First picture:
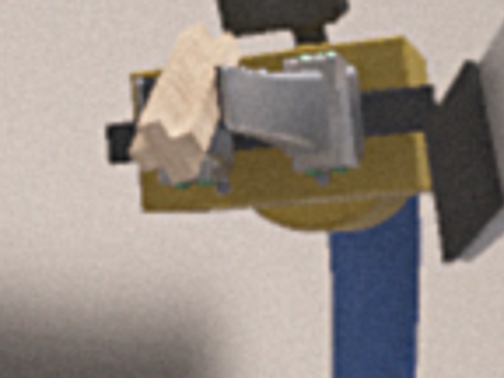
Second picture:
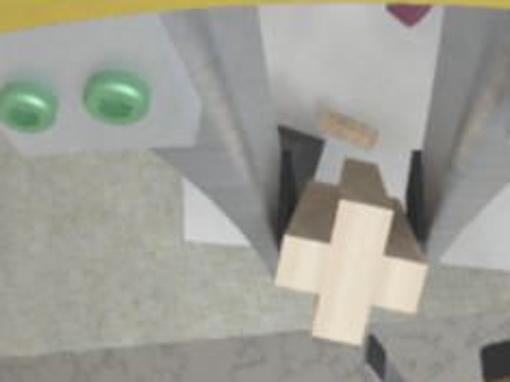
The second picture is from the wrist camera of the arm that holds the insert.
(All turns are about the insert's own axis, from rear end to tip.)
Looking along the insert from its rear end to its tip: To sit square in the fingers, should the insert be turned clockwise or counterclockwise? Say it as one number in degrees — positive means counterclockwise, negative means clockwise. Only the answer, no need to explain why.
+12.3

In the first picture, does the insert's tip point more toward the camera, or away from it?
toward

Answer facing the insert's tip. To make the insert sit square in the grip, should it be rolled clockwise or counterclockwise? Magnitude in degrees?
clockwise, 12.3°

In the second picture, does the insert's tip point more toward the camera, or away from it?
away
